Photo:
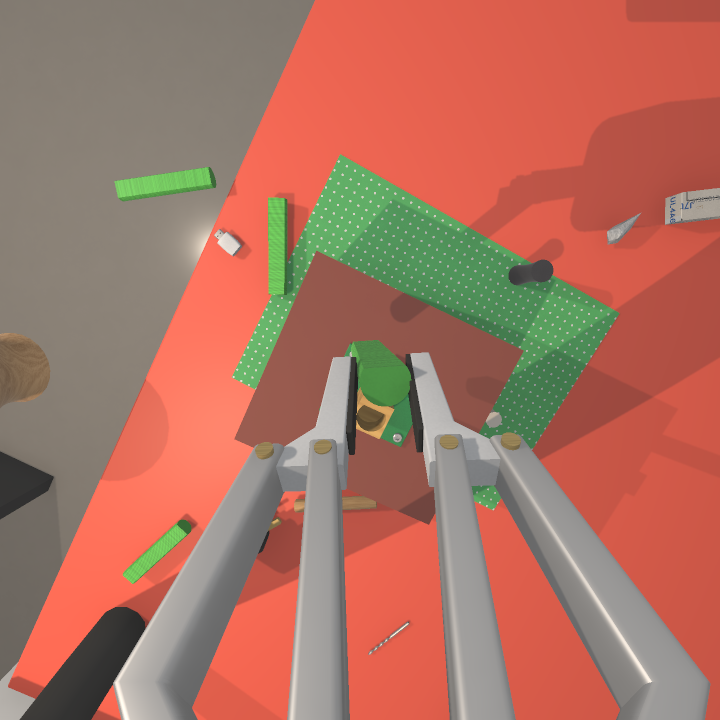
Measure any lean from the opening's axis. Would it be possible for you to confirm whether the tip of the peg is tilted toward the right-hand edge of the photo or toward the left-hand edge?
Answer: It is tilted toward the left-hand edge.

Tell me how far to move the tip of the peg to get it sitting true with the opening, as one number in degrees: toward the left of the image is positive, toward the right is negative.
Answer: -4°

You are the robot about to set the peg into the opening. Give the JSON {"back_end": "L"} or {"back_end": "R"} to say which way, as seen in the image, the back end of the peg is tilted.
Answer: {"back_end": "R"}

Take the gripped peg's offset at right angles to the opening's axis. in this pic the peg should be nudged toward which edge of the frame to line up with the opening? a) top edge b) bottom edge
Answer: b

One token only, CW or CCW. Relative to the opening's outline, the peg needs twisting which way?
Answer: CW

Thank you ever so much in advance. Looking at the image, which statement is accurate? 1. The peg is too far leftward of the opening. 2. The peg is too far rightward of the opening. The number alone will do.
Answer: 1
